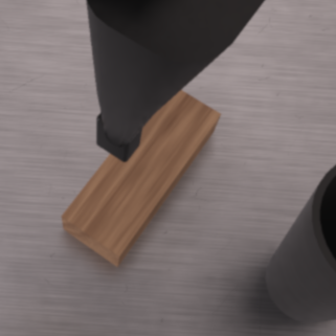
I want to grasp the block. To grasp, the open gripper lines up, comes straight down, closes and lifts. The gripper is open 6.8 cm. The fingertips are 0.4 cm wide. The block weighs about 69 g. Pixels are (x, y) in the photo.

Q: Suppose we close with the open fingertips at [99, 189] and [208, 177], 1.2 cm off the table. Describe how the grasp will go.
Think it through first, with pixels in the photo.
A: Way in: a finger hits the block at [84, 188].
Answer: A finger hits the block on the way in.
